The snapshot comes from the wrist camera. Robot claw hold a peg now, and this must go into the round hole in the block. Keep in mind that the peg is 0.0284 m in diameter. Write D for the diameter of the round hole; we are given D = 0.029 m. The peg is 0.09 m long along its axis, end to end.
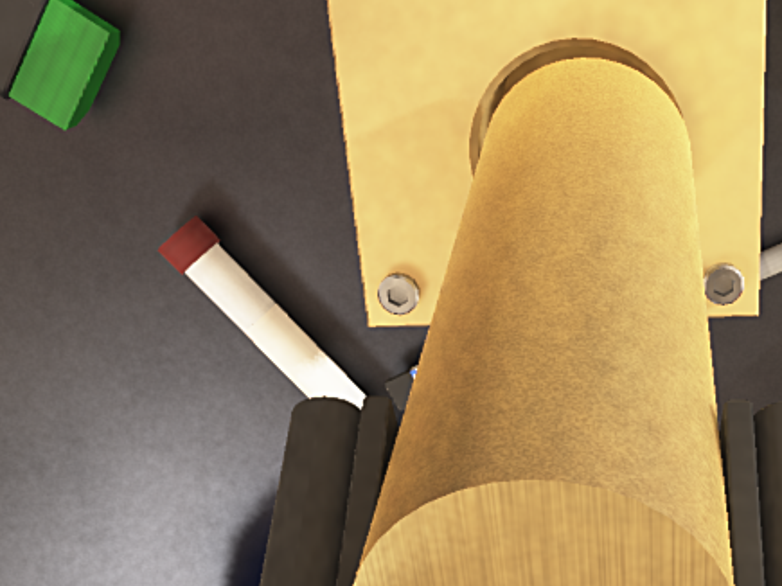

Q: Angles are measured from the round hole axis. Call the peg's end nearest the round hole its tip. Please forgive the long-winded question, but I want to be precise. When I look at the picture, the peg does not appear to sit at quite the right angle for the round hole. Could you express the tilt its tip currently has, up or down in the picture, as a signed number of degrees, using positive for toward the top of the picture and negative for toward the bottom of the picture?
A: +11°
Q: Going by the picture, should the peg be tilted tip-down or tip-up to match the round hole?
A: tip-down
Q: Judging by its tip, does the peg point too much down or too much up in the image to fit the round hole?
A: up
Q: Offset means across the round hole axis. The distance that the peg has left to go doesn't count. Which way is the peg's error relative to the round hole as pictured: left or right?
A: Right
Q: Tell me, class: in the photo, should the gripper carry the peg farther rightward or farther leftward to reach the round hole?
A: It should carry it farther leftward.
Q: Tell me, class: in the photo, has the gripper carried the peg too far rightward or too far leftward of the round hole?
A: It has carried it too far rightward.
